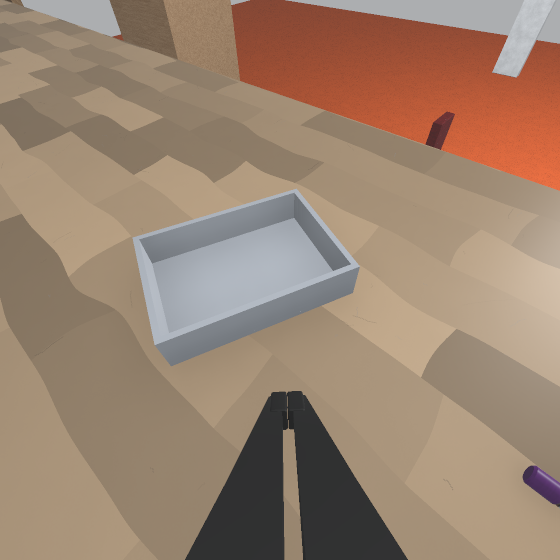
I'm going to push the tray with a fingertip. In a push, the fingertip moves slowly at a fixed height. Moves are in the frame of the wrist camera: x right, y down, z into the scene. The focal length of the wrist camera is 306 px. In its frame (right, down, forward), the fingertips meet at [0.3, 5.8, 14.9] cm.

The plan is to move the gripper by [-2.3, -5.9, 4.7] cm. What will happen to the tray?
It slides along with almost no turn.

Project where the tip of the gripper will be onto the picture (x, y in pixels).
[250, 279]

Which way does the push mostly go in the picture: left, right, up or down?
up

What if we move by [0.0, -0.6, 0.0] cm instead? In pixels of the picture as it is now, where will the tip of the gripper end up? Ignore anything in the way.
[287, 388]

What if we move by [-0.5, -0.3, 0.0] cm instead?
[277, 394]

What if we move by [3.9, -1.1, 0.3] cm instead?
[365, 375]
